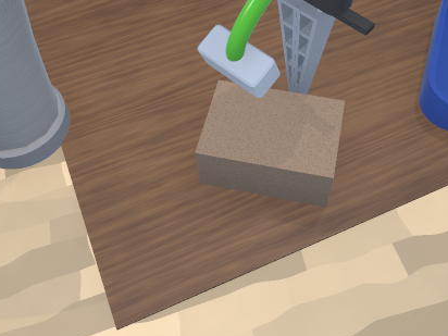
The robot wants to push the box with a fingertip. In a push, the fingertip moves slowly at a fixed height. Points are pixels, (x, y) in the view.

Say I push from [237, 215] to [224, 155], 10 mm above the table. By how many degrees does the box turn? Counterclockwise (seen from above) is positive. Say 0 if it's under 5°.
-31

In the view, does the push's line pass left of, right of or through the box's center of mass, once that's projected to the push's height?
Left of it

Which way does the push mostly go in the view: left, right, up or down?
up
